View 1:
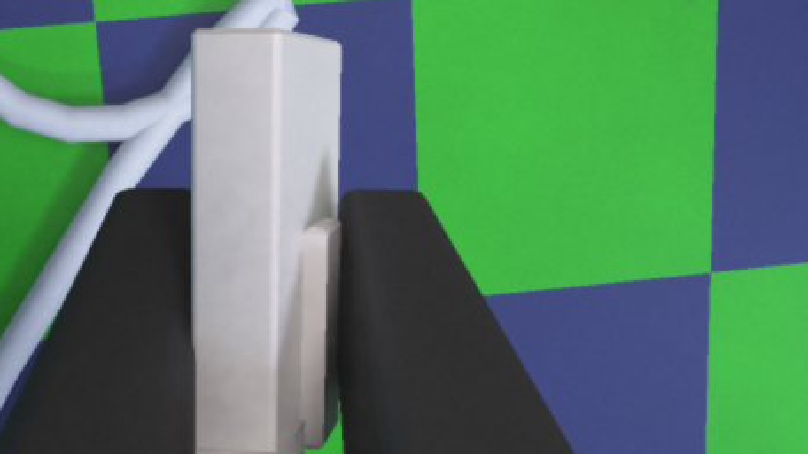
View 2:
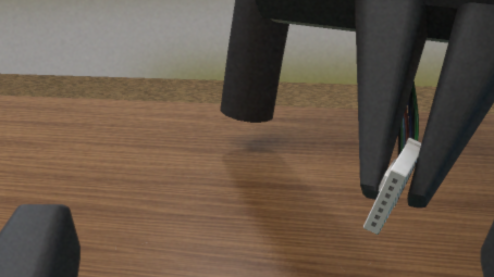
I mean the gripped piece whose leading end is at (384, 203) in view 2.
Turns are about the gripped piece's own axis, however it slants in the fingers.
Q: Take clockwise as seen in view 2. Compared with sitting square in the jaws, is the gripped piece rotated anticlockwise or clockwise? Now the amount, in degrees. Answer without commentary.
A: clockwise, 16°
